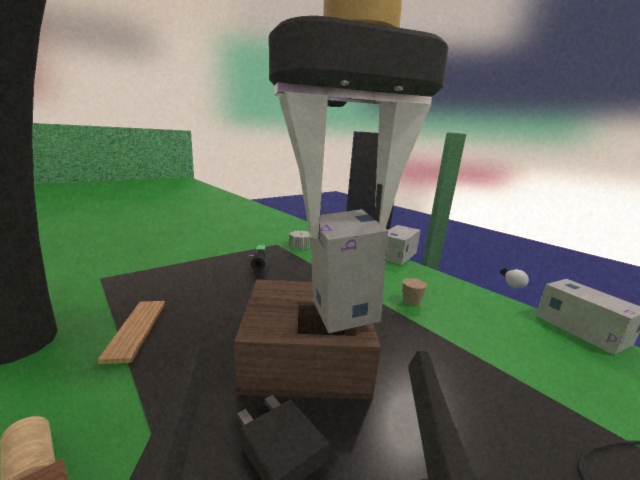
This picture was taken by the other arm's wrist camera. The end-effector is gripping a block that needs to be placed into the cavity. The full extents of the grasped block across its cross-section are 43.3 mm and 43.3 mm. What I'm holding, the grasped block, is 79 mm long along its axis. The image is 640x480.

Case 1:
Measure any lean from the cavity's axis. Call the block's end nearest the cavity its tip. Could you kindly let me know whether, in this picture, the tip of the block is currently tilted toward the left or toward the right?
The tip is tilted toward the right.
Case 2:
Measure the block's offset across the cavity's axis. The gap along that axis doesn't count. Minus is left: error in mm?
16.6 mm
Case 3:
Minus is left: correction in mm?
-16.6 mm
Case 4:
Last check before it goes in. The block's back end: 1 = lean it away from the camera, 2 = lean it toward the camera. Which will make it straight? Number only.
1
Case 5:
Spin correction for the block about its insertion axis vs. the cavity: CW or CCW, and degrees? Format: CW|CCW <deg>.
CW 15
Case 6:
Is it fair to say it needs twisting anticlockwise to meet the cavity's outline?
No
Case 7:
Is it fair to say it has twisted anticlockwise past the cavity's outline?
Yes
